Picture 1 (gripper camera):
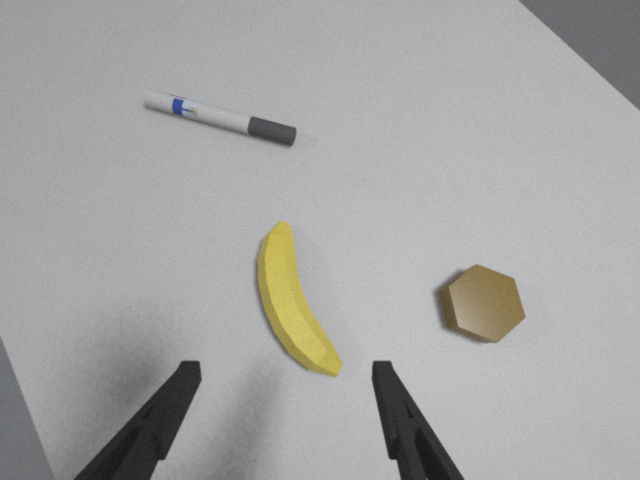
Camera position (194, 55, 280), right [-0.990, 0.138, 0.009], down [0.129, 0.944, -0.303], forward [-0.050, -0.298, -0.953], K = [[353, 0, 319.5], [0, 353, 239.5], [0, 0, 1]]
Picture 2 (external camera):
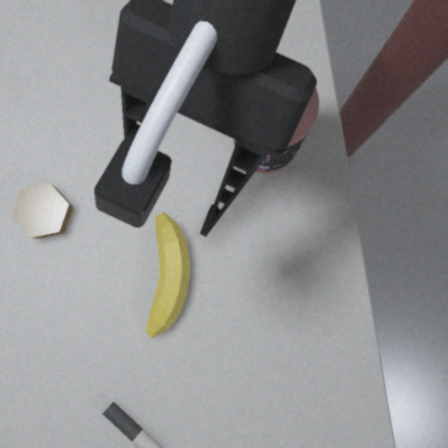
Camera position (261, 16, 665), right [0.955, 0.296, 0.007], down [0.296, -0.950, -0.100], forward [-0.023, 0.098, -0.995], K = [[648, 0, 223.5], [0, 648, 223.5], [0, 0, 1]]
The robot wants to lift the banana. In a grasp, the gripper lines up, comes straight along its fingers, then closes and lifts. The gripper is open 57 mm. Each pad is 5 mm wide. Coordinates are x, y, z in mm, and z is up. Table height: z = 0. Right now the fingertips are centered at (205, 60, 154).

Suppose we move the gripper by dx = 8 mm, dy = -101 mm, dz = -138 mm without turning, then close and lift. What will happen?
It slips out of the fingers as they lift.

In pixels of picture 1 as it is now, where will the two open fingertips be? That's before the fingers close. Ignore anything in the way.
(240, 228) and (312, 228)

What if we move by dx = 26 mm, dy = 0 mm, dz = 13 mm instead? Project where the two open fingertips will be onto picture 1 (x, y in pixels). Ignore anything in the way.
(100, 385) and (292, 385)

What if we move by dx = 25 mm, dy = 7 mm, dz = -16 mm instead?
(146, 397) and (301, 397)
